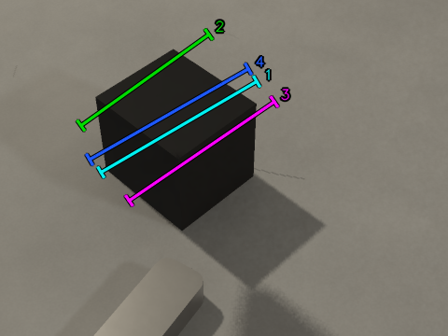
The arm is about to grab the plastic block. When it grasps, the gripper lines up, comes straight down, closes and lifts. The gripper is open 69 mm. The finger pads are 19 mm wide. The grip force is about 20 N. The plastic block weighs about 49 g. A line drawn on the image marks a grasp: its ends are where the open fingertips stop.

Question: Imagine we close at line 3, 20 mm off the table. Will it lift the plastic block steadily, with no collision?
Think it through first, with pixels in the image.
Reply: Open fingertips: [129, 200] and [274, 101]
Way in: clear.
The fingers overlap it by 17 mm from their tips.
Width at the pads: 36 mm
Once gripped, the pads press on it head-on.
Weight: about 49 g
Center of mass: [177, 138], 14 mm horizontally from the middle of where it's gripped
The pads can hold that.
Answer: Yes.
